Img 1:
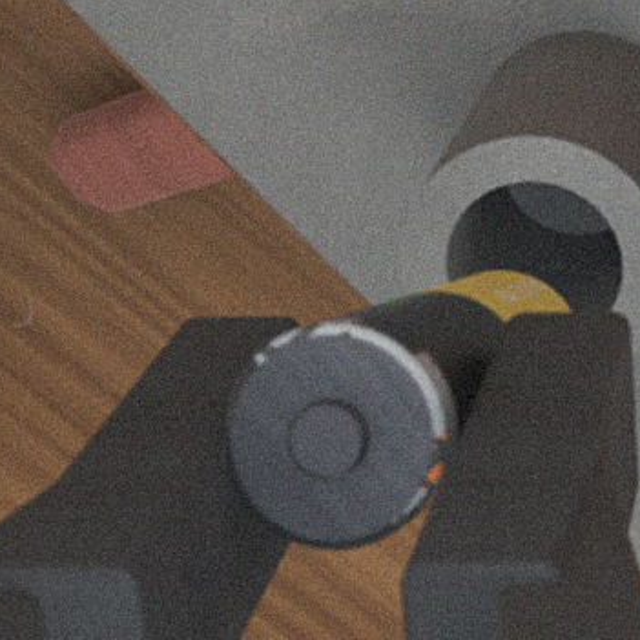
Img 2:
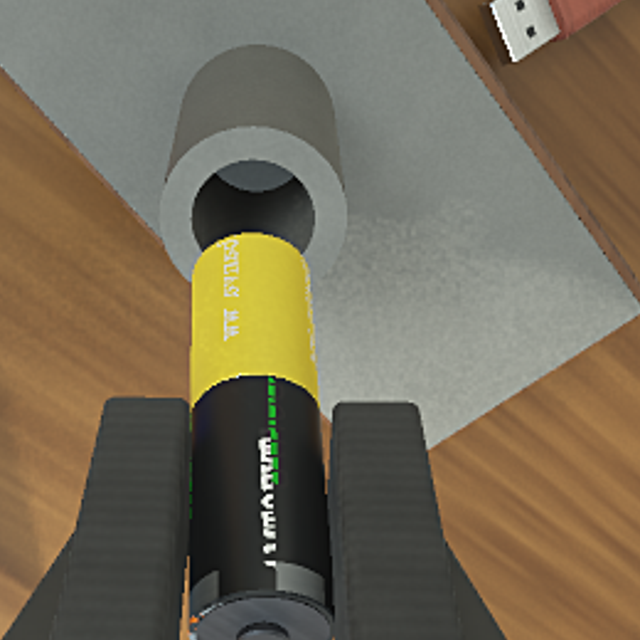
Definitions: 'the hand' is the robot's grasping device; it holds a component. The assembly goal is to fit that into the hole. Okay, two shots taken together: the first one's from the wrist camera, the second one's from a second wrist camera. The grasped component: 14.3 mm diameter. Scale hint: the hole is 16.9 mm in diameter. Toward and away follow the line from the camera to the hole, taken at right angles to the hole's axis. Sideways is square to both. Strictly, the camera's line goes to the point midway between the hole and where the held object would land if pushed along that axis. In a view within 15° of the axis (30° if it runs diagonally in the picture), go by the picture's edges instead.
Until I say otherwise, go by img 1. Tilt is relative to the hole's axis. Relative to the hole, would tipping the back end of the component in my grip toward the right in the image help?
Yes

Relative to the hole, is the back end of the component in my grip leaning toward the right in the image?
No

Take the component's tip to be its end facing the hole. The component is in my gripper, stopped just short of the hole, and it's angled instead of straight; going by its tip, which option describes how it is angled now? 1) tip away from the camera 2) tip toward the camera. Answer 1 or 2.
1

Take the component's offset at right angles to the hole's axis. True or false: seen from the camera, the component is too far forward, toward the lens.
False
